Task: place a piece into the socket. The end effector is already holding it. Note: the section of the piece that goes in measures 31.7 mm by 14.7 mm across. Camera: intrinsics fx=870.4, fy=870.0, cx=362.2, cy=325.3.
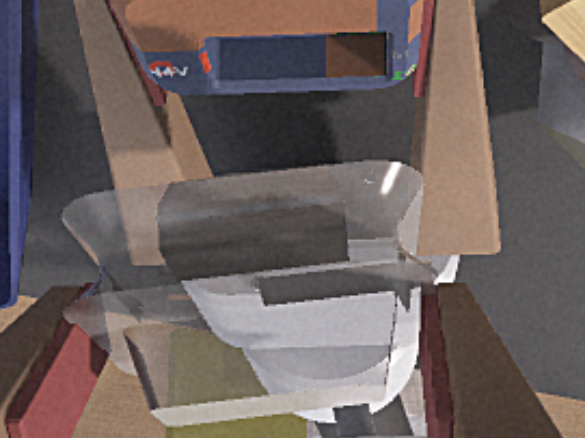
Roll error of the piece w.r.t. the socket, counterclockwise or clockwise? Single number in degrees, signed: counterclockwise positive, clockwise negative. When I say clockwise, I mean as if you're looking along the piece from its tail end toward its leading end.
0
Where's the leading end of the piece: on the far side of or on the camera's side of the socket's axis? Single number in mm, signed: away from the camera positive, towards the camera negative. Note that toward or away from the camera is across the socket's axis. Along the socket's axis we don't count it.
5.4
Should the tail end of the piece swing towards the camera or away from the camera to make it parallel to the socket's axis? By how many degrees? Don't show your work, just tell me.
Away, 4°
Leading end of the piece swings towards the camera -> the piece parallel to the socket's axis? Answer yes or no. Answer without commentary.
Yes
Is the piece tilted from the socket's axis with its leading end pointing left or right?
Left
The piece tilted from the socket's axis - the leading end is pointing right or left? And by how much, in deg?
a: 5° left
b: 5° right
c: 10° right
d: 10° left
a
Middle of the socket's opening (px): (298, 61)
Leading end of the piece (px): (252, 189)
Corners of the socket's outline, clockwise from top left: (200, 40), (388, 34), (387, 80), (216, 86)
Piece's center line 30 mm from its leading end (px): (267, 348)
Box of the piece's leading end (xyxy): [169, 164, 329, 213]
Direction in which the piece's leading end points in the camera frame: [-0.12, -0.95, 0.30]
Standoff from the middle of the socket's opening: 22.8 mm
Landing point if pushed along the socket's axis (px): (252, 75)
